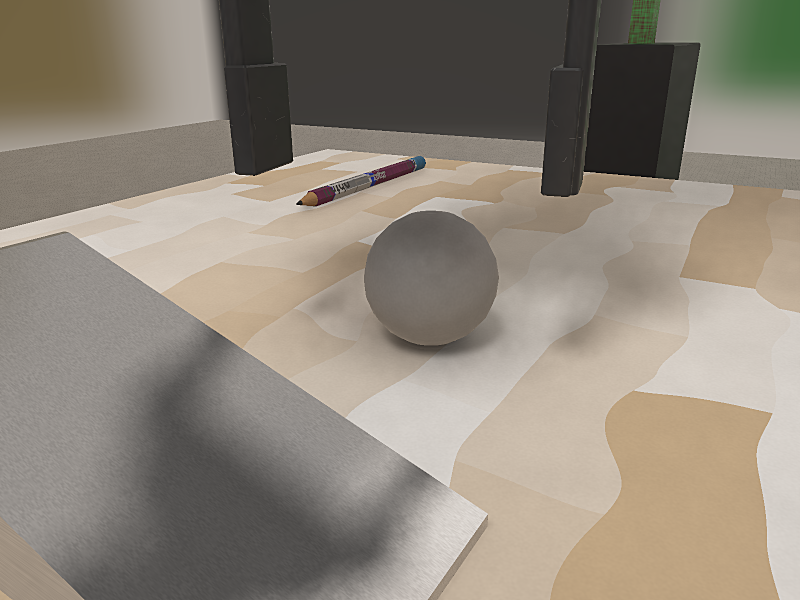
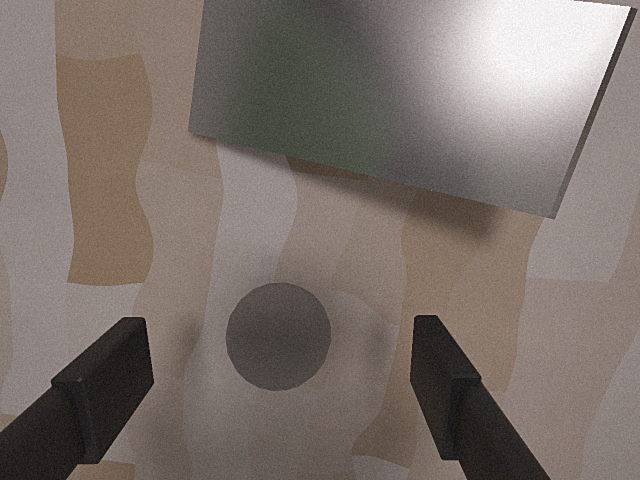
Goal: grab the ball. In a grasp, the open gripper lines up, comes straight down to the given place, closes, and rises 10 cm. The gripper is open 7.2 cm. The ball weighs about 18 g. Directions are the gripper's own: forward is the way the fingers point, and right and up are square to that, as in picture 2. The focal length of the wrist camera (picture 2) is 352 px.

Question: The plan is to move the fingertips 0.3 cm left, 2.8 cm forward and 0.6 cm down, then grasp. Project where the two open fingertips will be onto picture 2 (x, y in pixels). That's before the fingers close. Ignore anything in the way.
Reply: (179, 322) and (380, 320)

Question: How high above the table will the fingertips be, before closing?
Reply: 2.3 cm

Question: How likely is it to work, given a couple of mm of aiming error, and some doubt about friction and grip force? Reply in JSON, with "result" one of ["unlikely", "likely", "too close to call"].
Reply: {"result": "likely"}

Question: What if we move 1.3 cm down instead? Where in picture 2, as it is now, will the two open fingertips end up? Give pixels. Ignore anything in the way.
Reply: (156, 393) and (408, 390)
